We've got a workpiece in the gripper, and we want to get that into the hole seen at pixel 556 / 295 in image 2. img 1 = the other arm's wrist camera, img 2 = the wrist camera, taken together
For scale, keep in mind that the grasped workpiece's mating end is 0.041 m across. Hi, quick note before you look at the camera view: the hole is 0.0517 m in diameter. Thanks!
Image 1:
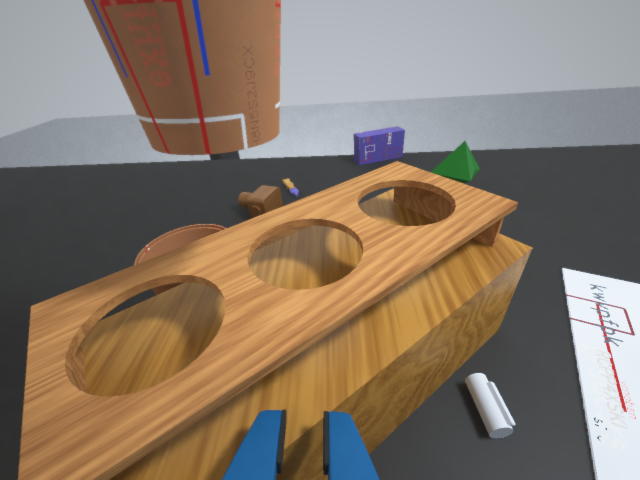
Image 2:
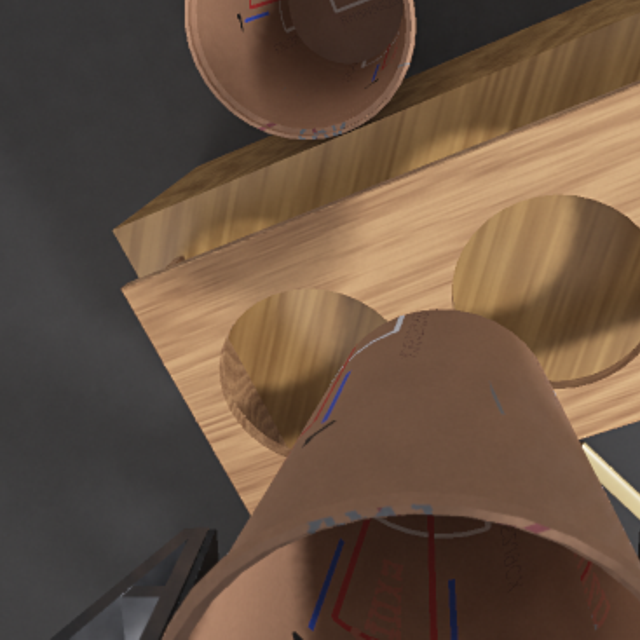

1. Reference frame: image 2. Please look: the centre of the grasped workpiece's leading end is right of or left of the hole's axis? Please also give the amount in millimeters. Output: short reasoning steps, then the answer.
Tip at [442, 411], hole at [556, 295]
Gap along the axis ≈ 53.9 mm
Pushed straight in, it lands at [455, 295]
Its miss has a component of 101.2 px left
Scale that way ≈ 4.09 px/mm
Offset = 101.2 / 4.09 = 24.7 mm
Final answer: left, 24.7 mm
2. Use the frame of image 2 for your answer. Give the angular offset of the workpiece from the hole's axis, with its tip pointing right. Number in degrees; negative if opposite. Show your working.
Tip at [442, 411]
50 mm back along its center line: [434, 603]
If it were straight, that would be at [417, 613]
The difference has a component of 17.2 px right
At about 7.67 px/mm, that's 17.2 / 7.67 = 2.2 mm
Its back end leans asin(2.2 / 50) = 3° that way, so its tip points left
Final answer: -3
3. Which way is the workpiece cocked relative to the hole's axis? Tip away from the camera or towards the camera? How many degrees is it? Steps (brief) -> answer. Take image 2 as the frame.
Tip at [442, 411]
50 mm back along its center line: [434, 603]
If it were straight, that would be at [417, 613]
The difference has a component of 10.5 px towards the camera
At about 6.15 px/mm, that's 10.5 / 6.15 = 1.7 mm
Its back end leans asin(1.7 / 50) = 2° that way, so its tip points away from the camera
Final answer: away, 2°
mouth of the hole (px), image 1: [305, 248]
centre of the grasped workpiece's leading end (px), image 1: [217, 136]
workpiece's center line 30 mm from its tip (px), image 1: [195, 27]
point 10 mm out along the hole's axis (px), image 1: [303, 230]
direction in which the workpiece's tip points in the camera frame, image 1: [0.03, 0.84, 0.54]
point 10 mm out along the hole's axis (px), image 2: [559, 312]
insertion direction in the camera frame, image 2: [0.08, -0.33, 0.94]
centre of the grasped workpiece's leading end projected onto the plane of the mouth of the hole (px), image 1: [250, 260]
